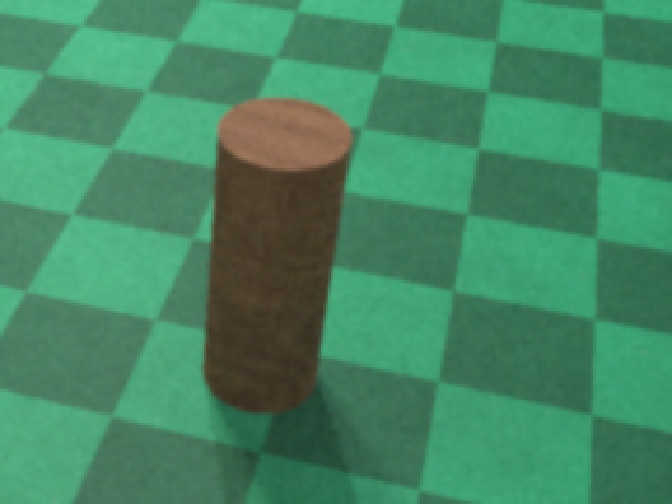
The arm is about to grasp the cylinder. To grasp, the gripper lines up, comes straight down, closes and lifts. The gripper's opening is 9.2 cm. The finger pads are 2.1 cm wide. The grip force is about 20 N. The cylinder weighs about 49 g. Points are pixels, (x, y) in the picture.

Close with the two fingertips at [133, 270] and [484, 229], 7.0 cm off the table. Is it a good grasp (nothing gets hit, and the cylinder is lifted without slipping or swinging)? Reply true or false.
false
